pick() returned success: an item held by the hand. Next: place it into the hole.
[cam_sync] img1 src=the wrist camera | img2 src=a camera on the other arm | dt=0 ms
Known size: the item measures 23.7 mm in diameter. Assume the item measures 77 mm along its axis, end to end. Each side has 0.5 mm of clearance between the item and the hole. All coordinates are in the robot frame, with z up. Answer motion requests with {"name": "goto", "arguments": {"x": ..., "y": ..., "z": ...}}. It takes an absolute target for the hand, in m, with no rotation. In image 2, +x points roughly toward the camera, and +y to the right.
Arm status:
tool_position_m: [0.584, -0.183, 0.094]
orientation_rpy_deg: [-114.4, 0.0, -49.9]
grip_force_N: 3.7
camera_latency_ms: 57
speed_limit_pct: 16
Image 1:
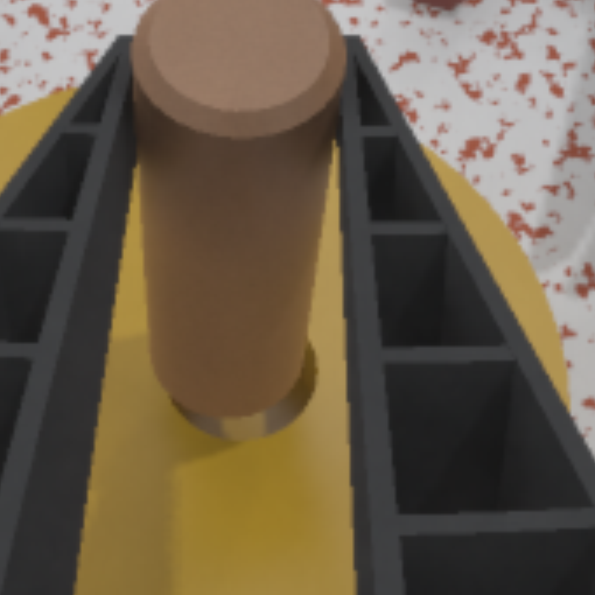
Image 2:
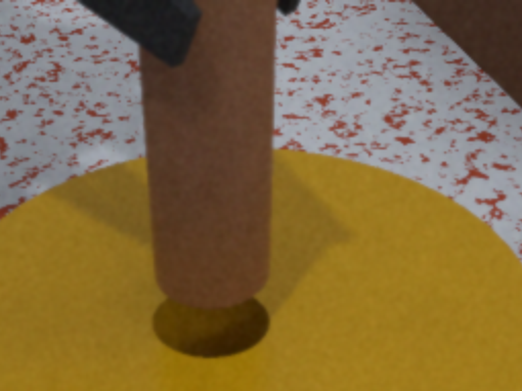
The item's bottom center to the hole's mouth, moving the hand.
{"name": "goto", "arguments": {"x": 0.586, "y": -0.183, "z": 0.085}}

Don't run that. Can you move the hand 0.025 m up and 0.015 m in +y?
{"name": "goto", "arguments": {"x": 0.584, "y": -0.168, "z": 0.119}}
